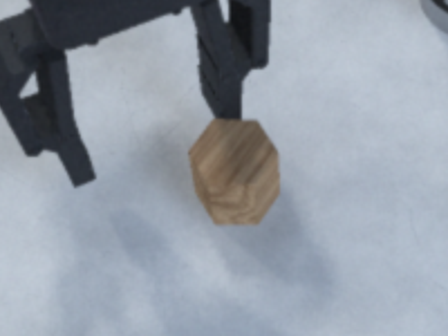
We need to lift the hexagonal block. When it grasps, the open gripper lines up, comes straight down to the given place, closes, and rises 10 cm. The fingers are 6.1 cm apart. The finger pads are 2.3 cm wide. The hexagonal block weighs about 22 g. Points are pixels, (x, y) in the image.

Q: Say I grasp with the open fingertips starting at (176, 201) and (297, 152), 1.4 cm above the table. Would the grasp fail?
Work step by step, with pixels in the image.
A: Way in: clear.
The fingers overlap it by 2.2 cm from their tips.
Width at the pads: 3.5 cm
Once gripped, the pads press on it head-on.
Weight: about 22 g
Center of mass: (235, 173), 0.0 cm horizontally from the middle of where it's gripped
The pads can hold that.
Answer: No.
